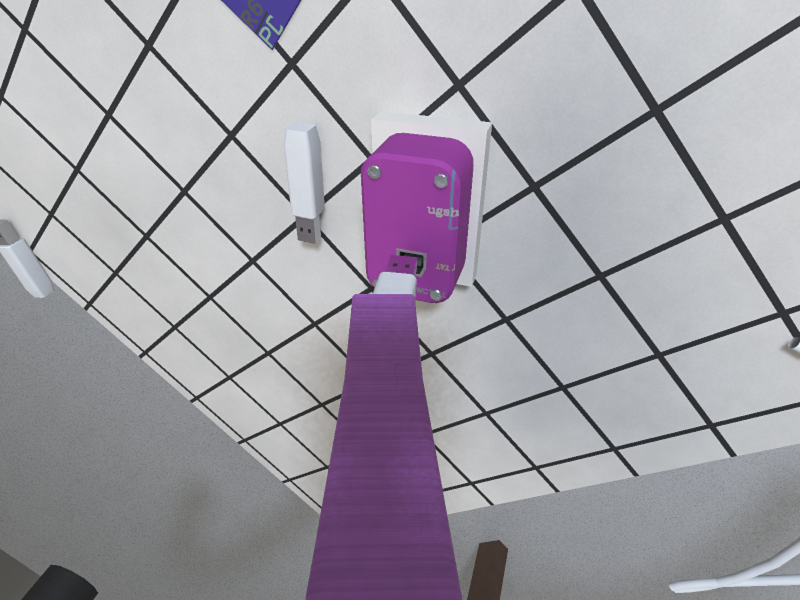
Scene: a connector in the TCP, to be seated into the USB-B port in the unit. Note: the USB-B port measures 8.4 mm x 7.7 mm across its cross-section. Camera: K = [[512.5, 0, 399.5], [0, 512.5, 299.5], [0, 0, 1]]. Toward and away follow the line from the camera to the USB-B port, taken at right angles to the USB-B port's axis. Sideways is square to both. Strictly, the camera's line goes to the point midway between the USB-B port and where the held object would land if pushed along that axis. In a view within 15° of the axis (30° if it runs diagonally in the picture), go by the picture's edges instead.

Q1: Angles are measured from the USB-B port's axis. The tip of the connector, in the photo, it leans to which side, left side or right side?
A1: left

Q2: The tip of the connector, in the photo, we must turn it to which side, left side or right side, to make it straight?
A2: right

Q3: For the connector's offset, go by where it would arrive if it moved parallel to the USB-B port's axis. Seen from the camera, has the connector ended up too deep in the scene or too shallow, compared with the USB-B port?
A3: Too shallow

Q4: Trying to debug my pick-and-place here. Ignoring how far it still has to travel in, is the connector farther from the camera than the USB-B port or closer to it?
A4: Closer

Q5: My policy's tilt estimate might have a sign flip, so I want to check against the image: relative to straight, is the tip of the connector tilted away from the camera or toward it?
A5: The tip is tilted away from the camera.
